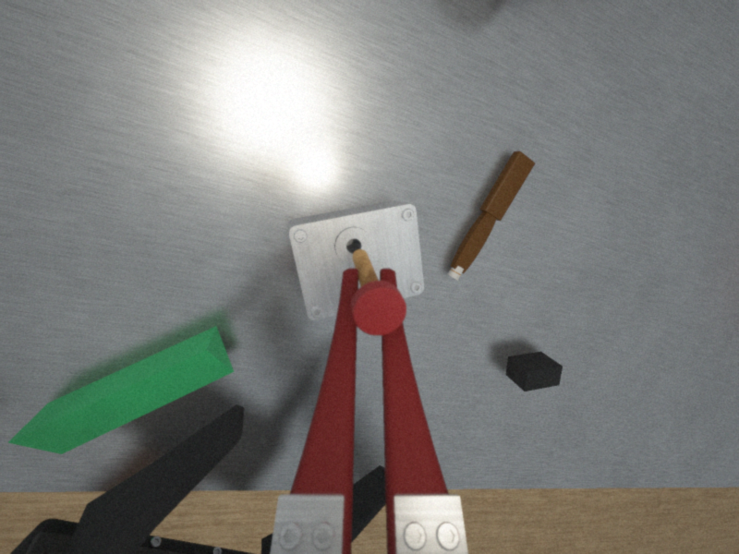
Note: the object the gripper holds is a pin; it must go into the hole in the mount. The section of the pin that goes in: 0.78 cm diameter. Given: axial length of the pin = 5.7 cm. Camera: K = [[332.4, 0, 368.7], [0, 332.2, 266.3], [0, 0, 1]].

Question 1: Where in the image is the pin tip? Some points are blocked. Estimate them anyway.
x=360, y=256

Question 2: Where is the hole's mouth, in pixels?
x=354, y=246

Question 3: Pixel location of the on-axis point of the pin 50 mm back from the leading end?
x=376, y=303

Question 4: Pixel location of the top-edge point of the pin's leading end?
x=360, y=249

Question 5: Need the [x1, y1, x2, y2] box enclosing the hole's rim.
[346, 238, 361, 253]

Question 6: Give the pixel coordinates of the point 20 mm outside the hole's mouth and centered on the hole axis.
x=362, y=254

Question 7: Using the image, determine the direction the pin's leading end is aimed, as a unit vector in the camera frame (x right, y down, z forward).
[-0.15, -0.36, 0.92]

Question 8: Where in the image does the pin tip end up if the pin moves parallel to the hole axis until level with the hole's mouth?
x=354, y=250

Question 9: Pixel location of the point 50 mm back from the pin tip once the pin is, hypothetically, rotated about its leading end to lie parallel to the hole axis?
x=391, y=289

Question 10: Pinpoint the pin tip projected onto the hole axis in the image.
x=360, y=252

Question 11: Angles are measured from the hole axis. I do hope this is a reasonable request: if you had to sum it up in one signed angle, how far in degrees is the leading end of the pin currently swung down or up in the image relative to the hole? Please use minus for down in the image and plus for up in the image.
+6°

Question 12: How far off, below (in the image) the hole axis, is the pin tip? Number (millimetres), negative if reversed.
2.3

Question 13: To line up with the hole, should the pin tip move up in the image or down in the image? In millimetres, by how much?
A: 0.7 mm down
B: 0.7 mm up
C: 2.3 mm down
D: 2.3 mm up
D

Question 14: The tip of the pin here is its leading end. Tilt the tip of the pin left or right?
Left
